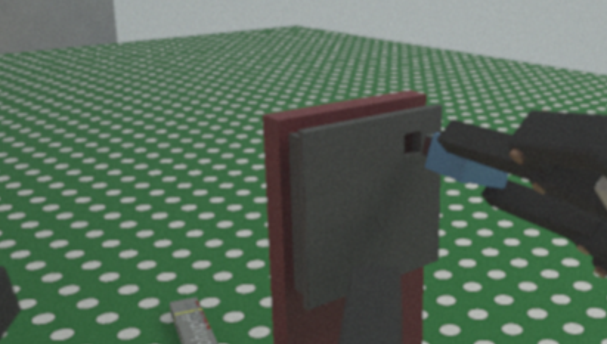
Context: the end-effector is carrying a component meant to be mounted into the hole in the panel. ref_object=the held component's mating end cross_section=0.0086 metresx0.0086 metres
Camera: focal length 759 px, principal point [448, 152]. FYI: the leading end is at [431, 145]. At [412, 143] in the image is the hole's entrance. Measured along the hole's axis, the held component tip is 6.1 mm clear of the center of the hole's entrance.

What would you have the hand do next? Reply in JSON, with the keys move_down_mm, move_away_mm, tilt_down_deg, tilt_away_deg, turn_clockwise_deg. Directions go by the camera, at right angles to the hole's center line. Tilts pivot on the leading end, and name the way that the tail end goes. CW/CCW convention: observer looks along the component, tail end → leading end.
{"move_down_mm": 1.4, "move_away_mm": -3.9, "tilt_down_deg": -2, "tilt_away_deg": 4, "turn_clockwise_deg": -17}
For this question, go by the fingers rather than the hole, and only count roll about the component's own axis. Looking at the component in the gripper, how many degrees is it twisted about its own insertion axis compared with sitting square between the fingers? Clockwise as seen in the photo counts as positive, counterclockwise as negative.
-32°
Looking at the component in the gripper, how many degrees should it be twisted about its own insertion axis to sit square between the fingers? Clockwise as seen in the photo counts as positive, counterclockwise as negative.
32°
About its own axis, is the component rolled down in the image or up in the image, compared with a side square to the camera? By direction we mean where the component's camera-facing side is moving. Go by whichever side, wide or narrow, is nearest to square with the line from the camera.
Down
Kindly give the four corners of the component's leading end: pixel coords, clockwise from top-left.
[426, 134], [442, 137], [436, 157], [420, 154]
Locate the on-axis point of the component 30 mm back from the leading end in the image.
[484, 166]
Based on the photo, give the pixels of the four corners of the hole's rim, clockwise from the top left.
[404, 134], [421, 130], [421, 152], [404, 156]
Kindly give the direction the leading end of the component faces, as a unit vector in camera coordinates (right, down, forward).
[-0.64, -0.25, 0.73]
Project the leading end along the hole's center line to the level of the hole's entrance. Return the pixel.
[420, 142]
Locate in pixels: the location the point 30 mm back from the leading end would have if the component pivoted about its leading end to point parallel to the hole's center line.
[488, 164]
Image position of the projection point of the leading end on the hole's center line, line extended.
[423, 147]
